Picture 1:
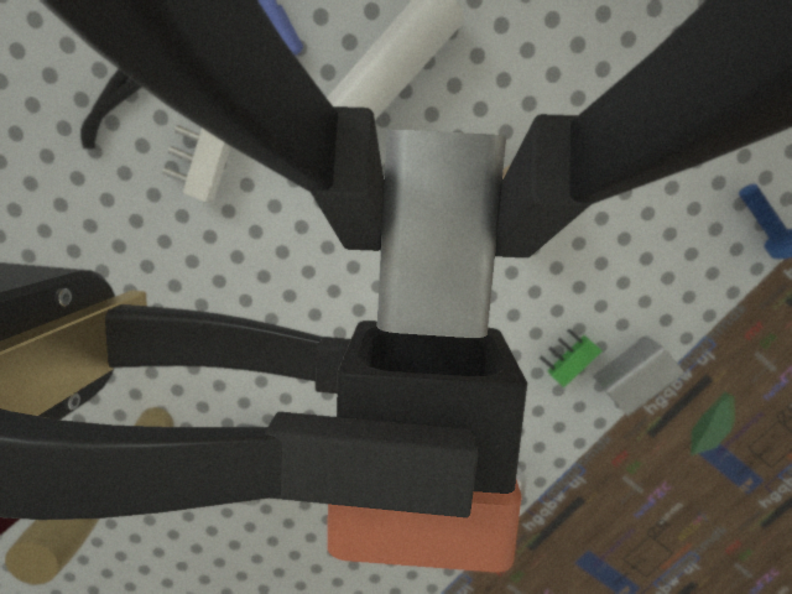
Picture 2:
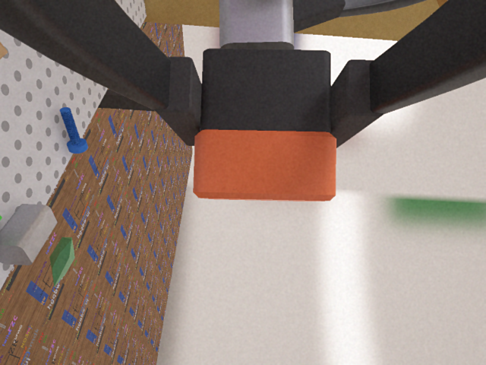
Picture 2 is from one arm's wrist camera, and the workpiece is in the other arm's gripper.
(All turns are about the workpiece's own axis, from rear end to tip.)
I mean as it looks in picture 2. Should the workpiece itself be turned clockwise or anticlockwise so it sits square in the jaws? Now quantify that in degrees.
0°
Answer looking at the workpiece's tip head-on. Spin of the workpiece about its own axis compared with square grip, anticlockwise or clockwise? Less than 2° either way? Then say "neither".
neither
